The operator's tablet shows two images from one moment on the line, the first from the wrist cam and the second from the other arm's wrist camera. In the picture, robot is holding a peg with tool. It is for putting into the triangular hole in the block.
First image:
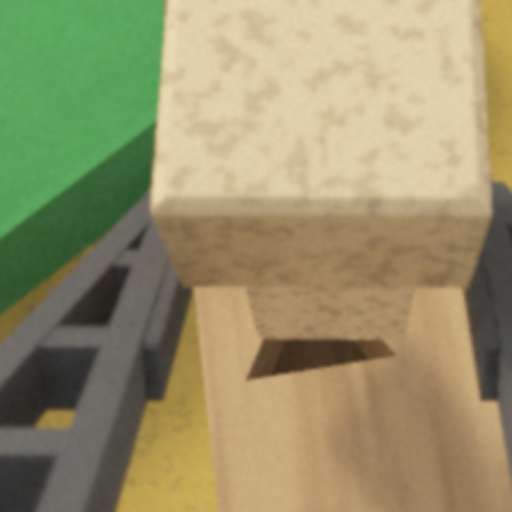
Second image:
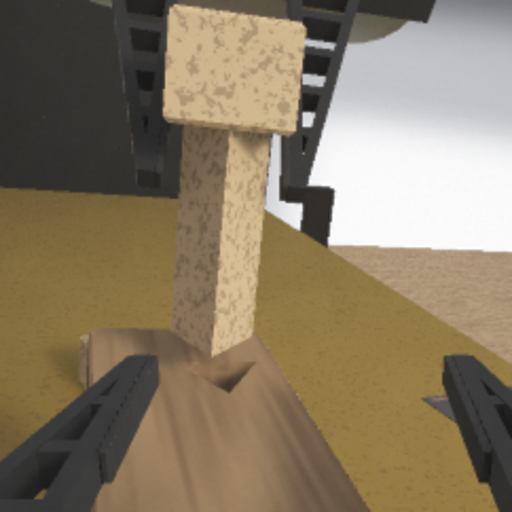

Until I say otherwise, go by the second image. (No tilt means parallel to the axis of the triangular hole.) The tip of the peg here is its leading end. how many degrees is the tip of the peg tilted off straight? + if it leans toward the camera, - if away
+3°
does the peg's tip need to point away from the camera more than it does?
yes
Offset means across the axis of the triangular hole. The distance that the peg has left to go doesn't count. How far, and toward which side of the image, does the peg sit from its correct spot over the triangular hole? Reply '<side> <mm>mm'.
left 2.4mm
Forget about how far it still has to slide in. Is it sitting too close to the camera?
Yes
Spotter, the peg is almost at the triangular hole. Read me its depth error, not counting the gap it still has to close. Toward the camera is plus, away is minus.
+1.4 mm
